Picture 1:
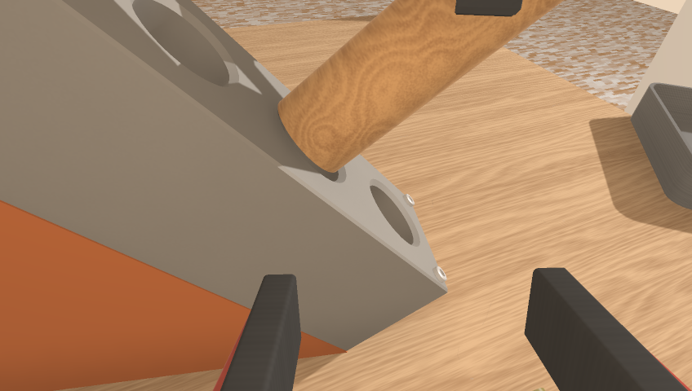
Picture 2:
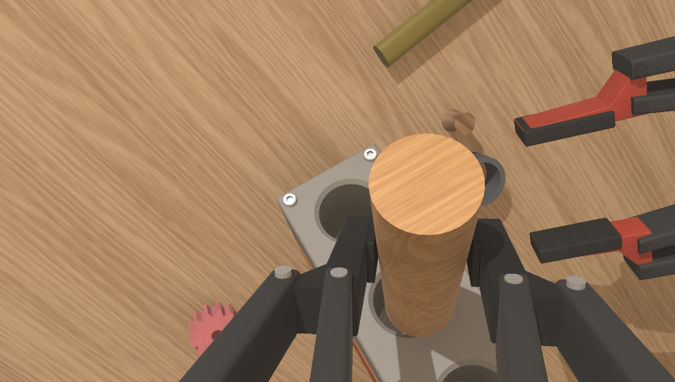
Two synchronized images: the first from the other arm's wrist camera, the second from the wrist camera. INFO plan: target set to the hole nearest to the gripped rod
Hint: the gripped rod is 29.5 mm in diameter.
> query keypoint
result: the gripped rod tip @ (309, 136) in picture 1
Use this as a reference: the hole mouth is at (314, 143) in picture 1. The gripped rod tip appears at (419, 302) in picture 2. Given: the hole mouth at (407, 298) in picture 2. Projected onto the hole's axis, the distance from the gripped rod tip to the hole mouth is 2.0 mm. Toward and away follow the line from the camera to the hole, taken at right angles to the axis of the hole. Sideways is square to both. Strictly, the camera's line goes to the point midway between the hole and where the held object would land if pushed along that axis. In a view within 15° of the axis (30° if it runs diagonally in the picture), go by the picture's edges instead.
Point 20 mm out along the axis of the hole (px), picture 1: (357, 106)
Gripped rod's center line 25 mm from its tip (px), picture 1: (368, 88)
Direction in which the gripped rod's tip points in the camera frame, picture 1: [-0.77, 0.55, 0.33]
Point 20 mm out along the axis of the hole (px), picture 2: (407, 285)
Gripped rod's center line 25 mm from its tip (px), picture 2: (420, 284)
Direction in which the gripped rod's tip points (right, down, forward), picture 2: [0.11, 0.46, 0.88]
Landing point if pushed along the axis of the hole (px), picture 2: (419, 303)
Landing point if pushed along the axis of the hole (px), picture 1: (305, 140)

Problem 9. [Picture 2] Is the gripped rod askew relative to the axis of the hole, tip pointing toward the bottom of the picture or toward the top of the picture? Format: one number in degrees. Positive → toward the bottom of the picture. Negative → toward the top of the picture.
1.3

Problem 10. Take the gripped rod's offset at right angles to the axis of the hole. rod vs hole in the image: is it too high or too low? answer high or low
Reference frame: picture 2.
low

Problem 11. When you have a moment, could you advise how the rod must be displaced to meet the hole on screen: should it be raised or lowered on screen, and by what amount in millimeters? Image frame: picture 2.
Raised, 2.5 mm

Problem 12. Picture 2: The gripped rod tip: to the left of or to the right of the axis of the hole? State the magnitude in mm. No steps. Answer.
Right, 4.9 mm

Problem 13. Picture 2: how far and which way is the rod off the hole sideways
4.9 mm right
